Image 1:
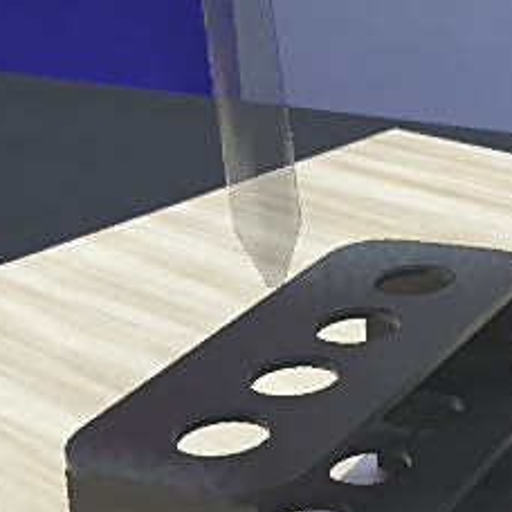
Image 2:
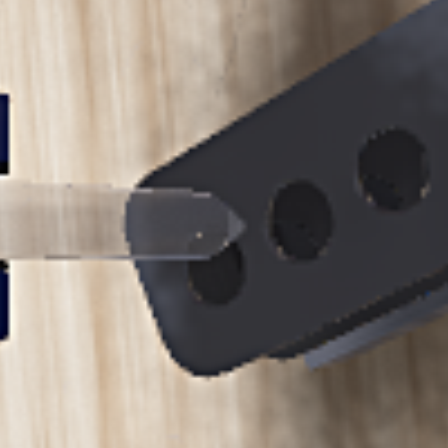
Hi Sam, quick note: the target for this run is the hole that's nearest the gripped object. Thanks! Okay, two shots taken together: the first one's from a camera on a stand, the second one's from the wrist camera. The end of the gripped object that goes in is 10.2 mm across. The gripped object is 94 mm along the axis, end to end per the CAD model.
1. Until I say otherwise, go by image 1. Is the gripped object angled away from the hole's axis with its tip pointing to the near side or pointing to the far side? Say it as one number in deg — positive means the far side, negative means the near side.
-3.1
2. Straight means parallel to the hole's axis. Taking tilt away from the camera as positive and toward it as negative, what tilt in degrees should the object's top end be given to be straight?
-3.1°
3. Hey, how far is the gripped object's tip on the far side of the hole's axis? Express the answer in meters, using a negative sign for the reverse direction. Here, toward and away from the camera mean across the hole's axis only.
-0.001
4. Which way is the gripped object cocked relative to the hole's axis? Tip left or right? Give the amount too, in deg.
2.4 deg right
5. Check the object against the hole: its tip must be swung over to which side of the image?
Left
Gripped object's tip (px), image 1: [275, 285]
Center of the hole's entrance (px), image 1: [294, 374]
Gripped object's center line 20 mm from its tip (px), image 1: [257, 152]
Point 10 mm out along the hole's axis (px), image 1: [288, 309]
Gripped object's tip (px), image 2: [237, 226]
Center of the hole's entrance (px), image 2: [297, 221]
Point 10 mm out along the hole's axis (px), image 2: [262, 224]
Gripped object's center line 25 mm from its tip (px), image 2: [134, 223]
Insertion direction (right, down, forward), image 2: [0.56, -0.03, 0.83]
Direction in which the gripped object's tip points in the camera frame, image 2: [0.56, 0.04, 0.83]
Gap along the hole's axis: 0.014 m
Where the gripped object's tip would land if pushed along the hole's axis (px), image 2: [288, 221]
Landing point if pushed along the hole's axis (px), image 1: [284, 378]
